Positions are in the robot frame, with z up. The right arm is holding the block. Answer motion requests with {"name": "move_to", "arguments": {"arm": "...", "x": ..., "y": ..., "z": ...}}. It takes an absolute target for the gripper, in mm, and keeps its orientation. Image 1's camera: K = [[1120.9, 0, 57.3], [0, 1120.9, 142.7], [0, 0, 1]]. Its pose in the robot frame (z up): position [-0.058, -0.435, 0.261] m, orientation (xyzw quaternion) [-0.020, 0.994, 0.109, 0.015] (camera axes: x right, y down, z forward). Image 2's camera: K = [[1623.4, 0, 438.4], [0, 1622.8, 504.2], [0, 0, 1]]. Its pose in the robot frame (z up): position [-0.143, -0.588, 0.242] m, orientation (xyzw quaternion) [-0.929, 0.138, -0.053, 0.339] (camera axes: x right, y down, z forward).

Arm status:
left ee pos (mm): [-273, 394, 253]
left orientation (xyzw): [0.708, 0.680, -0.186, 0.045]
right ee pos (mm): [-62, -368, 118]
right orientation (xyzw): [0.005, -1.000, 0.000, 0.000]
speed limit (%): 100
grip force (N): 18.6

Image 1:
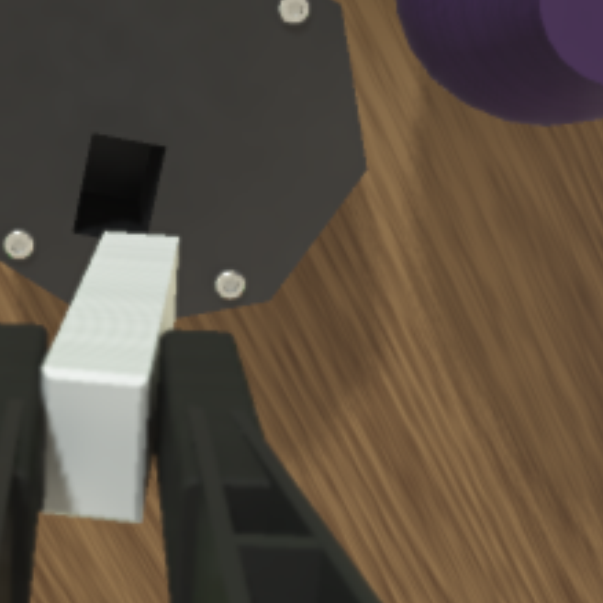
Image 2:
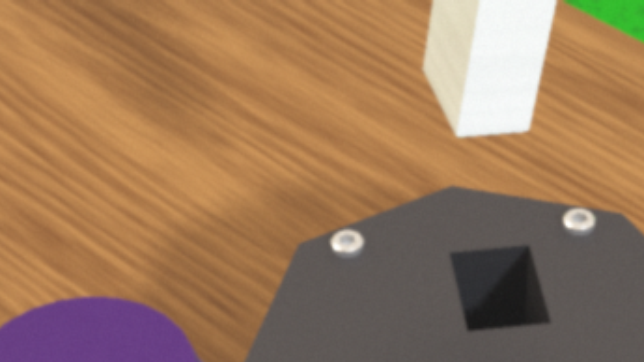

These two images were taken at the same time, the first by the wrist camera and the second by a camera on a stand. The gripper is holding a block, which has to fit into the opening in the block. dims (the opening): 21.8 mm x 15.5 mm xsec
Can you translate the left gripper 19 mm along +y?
{"name": "move_to", "arguments": {"arm": "left", "x": -273, "y": 413, "z": 253}}
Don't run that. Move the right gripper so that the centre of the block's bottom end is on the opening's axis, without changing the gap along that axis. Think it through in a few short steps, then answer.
Now at [-62, -368, 118]
Move by [3, -7, 0]
x: -62 + 3 = -59
y: -368 - 7 = -375
z: 118 + 0 = 118
Answer: {"name": "move_to", "arguments": {"arm": "right", "x": -59, "y": -375, "z": 118}}
